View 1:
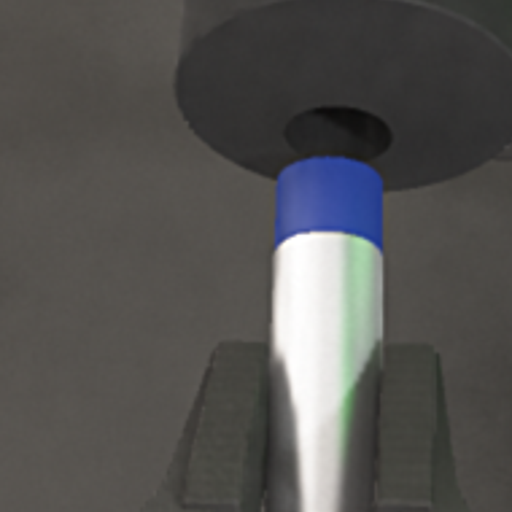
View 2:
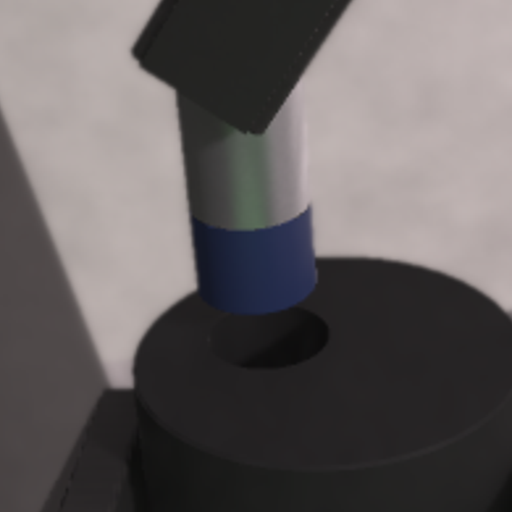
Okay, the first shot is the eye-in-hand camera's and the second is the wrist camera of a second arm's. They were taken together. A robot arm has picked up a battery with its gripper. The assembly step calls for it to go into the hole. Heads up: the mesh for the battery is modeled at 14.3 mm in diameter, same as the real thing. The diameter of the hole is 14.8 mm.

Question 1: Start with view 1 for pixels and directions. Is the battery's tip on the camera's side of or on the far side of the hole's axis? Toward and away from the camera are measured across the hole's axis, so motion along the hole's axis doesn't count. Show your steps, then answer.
View 1: tip at (329, 182), hole at (338, 136)
View 2: tip at (256, 285), hole at (269, 335)
Let g be the gap along the axis, d the offset away from view 1's camera, and s the offset to the right in view 1
s ≈ -0.9 mm
In view 1 it looks 6.2 mm out along the axis: 0.84 g + 0.54 d = 6.2
In view 2 it looks -1.0 mm across the axis (right is positive): -0.95 d - 0.3 s = -1.0
Solving: g = 6.5 mm, d = 1.3 mm
So: Far side
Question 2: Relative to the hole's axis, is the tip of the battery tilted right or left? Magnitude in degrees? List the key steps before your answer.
Tip at (329, 182)
30 mm back along its center line: (325, 386)
If it were straight, that would be at (320, 385)
The difference has a component of 5.7 px right
At about 7.92 px/mm, that's 5.7 / 7.92 = 0.7 mm
Its rear end leans asin(0.7 / 30) = 1° that way, so its tip points left
So: 1 degree left
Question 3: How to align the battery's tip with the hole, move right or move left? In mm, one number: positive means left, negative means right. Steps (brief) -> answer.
Tip at (329, 182), hole at (338, 136)
Gap along the axis ≈ 6.6 mm
Pushed straight in, it lands at (331, 141)
Its miss has a component of 6.3 px left
Scale that way ≈ 7.31 px/mm
Offset = 6.3 / 7.31 = 0.9 mm
So: -0.9
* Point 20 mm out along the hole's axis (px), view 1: (332, 265)
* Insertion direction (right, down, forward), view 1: [0.01, -0.88, 0.47]
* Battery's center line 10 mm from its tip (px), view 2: (250, 212)
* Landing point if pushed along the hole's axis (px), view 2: (260, 331)
